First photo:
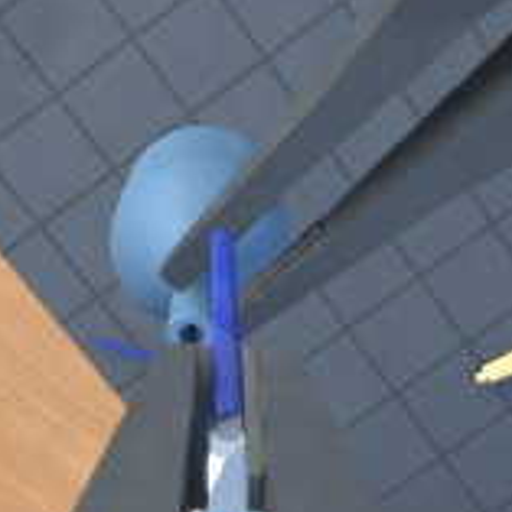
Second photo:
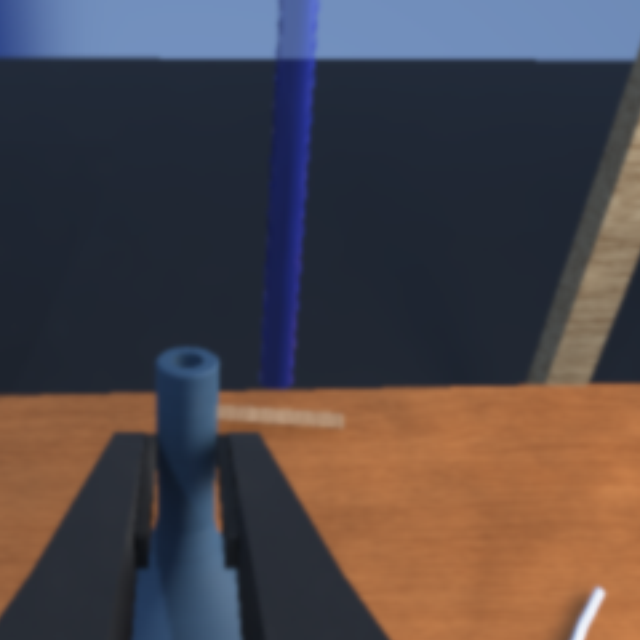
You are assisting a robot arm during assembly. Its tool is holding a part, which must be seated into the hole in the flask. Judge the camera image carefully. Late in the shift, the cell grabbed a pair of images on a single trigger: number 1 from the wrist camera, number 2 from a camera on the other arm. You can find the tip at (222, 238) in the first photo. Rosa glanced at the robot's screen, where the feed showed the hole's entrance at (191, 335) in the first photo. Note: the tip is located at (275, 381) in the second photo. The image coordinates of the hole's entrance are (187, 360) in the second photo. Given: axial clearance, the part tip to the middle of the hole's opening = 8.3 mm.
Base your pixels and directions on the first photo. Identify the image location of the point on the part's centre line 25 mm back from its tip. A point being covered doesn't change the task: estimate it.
(224, 284)
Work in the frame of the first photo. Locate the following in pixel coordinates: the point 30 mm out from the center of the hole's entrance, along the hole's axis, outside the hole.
(185, 403)
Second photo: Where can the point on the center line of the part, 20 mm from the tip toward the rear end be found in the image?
(284, 234)
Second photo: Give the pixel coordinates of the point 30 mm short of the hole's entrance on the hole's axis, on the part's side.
(190, 171)
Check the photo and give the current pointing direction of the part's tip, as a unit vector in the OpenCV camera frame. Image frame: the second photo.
[0.00, 0.87, 0.48]
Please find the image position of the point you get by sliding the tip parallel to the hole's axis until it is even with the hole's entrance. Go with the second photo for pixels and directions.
(271, 435)
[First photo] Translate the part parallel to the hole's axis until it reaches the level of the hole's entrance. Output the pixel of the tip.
(222, 225)
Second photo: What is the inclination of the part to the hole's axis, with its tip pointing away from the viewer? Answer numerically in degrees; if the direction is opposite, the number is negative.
0.6
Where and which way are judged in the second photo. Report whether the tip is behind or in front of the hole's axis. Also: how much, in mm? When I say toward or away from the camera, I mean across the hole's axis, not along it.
21 mm in front
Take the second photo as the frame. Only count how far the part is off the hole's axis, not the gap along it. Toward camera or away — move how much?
21 mm away from the camera.
